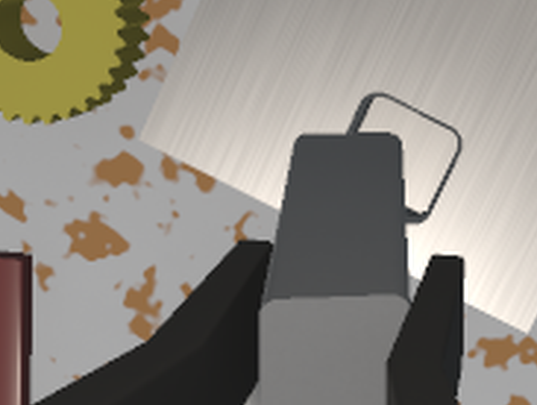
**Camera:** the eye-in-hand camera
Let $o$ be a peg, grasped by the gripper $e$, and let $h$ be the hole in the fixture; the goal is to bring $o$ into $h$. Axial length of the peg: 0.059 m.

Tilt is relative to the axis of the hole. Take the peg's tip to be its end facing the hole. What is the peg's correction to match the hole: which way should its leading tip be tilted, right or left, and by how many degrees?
Right, 15 degrees

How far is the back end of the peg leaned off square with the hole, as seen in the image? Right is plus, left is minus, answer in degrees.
15°

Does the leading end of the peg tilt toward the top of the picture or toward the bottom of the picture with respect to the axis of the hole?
up

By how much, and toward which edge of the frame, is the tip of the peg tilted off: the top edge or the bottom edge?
7° toward the top edge

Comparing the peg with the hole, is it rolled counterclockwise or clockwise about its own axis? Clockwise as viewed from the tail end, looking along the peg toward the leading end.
counterclockwise

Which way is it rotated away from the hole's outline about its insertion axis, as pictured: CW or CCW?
CCW

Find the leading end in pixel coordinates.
(348, 182)

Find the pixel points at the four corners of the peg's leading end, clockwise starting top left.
(293, 133), (402, 132), (401, 229), (294, 232)

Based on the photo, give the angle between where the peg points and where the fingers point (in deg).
15 degrees

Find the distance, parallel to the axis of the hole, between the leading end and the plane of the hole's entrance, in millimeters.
18 mm

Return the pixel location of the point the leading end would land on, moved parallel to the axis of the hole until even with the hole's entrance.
(379, 157)
